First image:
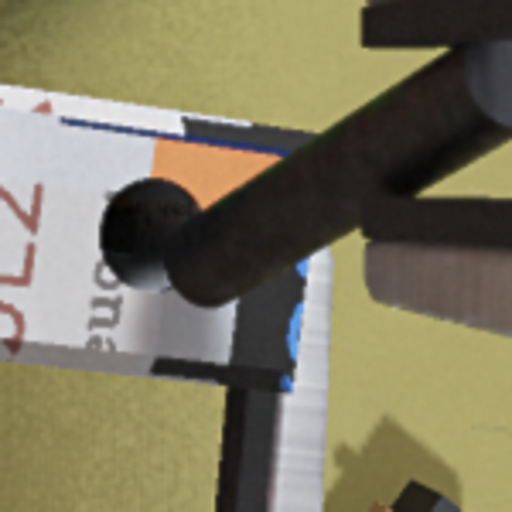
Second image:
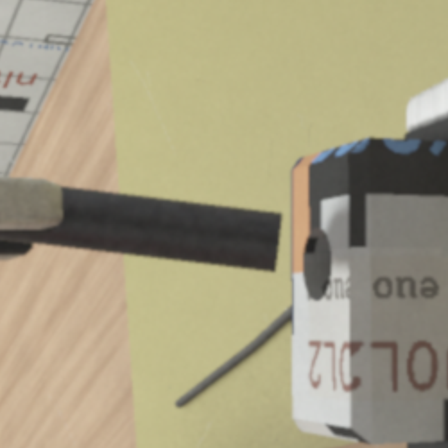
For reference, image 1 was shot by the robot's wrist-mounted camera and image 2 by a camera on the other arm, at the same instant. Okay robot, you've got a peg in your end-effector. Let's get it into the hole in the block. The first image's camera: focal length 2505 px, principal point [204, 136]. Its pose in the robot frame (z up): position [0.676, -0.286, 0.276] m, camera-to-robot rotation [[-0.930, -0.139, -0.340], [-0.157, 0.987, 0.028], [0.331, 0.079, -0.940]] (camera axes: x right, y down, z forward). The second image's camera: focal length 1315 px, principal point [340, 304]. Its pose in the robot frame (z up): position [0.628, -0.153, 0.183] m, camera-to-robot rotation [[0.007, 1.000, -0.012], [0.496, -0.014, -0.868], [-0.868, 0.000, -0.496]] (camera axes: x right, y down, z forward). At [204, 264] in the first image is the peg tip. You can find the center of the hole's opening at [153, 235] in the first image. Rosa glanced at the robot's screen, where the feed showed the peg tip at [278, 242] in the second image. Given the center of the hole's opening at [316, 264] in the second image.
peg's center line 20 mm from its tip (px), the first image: [366, 164]
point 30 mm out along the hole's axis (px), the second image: [27, 261]
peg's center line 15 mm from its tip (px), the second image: [131, 224]
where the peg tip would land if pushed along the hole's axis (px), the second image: [322, 243]
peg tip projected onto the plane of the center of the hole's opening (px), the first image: [179, 261]
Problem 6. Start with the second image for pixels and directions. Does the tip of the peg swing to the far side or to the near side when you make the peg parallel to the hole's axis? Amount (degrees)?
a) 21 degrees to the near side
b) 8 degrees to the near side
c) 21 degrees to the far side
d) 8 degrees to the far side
c
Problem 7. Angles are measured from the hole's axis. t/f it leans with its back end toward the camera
false
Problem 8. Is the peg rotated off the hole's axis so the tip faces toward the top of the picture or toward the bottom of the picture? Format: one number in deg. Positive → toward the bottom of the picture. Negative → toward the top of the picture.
6
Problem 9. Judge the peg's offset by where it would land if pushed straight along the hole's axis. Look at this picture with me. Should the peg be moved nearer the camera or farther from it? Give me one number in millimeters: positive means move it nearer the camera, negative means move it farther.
-1.4 mm
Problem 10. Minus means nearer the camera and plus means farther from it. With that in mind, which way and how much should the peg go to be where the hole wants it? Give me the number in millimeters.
+1.4 mm
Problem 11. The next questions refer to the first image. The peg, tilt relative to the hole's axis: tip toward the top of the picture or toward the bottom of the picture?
down
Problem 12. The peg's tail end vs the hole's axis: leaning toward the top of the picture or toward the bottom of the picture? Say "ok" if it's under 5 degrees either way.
up
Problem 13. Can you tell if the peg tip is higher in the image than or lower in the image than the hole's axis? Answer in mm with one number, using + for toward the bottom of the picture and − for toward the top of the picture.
1.6
